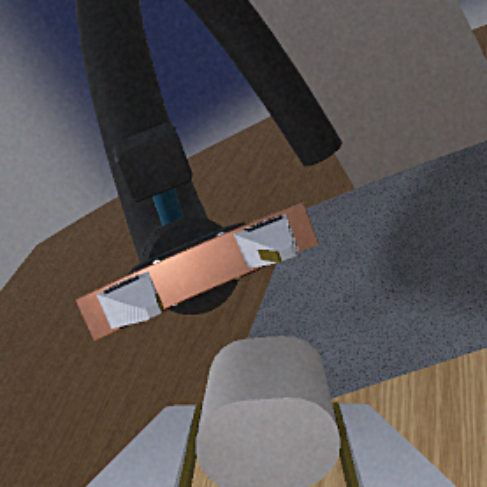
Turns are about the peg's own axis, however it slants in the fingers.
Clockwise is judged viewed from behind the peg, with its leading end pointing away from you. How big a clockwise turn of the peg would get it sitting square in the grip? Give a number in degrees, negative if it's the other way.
+4

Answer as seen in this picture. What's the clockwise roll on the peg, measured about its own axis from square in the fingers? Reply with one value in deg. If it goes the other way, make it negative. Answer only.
-4

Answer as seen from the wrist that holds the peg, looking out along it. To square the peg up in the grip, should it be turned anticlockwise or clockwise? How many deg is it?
clockwise, 4°
